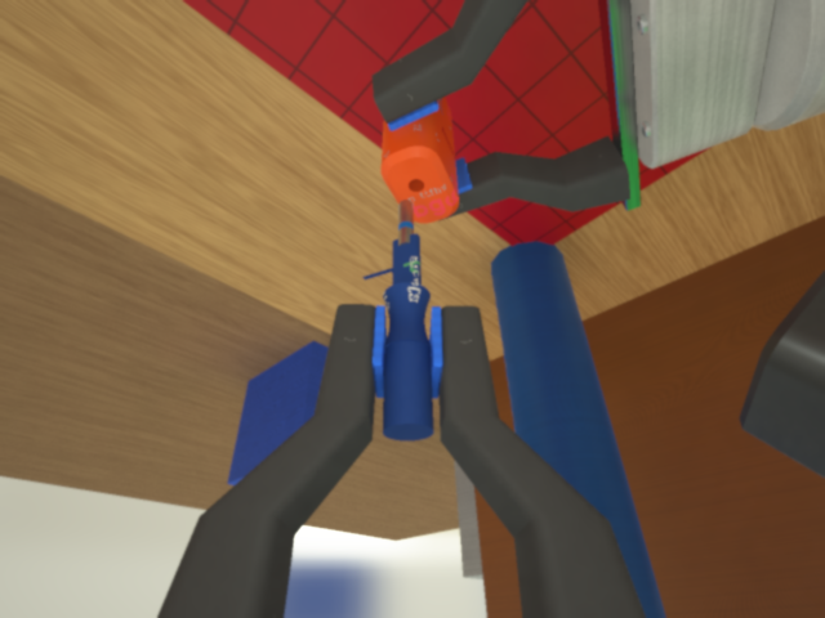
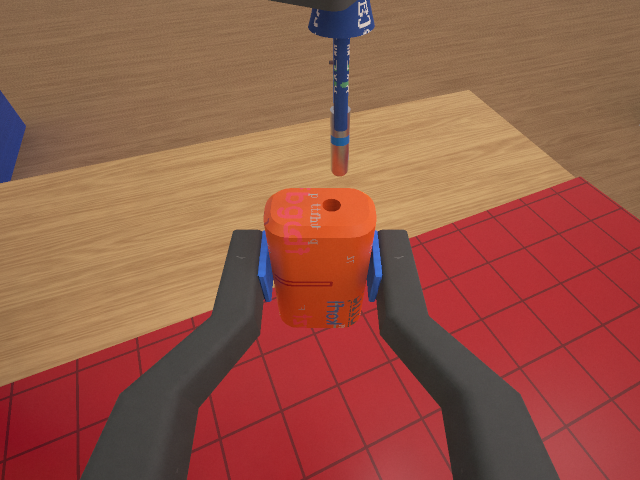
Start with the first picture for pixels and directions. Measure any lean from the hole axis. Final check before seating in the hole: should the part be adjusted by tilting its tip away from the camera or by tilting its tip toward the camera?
It should be adjusted by tilting its tip 2° away from the camera.
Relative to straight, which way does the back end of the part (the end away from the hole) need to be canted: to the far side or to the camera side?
Camera side
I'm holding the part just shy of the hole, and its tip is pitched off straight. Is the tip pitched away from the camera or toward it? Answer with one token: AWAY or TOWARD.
TOWARD
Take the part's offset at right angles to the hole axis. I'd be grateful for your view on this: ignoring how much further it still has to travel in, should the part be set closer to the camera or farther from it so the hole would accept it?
farther
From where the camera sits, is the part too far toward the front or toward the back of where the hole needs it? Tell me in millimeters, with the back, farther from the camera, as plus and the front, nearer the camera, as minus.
-0.6 mm
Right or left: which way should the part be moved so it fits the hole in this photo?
right
